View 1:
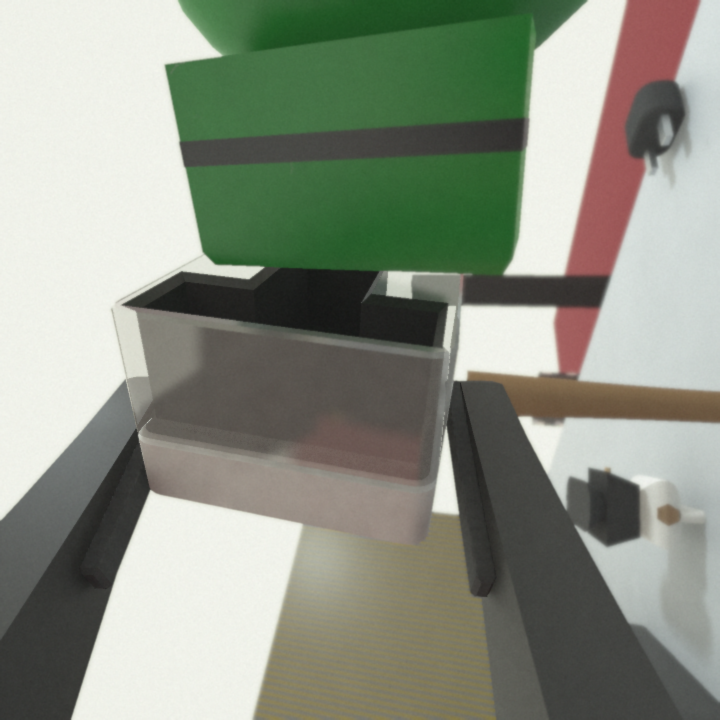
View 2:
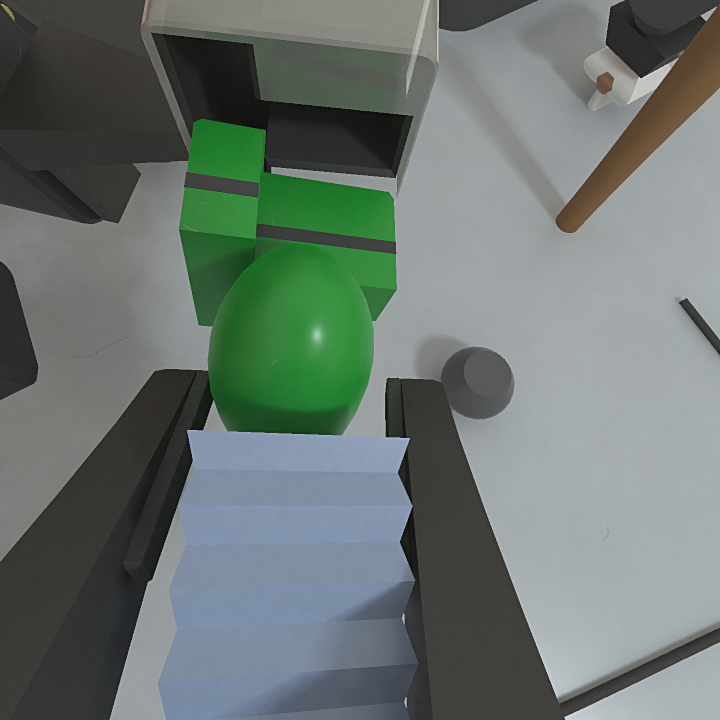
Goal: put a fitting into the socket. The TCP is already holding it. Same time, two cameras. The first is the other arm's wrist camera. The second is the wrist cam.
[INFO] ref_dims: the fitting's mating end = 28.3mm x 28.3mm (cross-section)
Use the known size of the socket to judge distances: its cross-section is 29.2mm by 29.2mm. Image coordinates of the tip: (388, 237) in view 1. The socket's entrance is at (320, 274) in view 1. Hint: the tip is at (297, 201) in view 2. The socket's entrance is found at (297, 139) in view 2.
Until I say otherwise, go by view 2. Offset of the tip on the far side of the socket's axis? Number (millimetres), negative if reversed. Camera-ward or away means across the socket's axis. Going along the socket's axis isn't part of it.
8
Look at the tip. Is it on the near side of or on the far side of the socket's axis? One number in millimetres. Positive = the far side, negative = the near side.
8
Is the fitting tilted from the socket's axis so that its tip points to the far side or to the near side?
far side
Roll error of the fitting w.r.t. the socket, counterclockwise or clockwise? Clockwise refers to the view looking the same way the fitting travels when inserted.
clockwise
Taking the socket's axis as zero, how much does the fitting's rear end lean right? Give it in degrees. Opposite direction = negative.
1.2
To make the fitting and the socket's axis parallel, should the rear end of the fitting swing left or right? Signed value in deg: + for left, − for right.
1.2
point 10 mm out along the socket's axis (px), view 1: (320, 186)
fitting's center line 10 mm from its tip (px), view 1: (384, 139)
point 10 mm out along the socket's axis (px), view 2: (292, 202)
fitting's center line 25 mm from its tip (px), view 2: (289, 350)
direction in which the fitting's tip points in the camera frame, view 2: [0.00, -0.95, 0.33]
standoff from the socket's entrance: 5 mm
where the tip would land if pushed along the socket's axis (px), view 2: (299, 172)
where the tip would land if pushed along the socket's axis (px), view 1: (385, 281)
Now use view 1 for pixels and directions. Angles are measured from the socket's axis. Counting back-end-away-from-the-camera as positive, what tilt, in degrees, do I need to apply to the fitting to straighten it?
-3.1 degrees
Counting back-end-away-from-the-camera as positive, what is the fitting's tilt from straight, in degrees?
3.1 degrees
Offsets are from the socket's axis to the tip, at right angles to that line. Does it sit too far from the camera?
No.
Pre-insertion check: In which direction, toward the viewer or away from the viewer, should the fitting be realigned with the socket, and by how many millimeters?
Away from the viewer, 2 mm
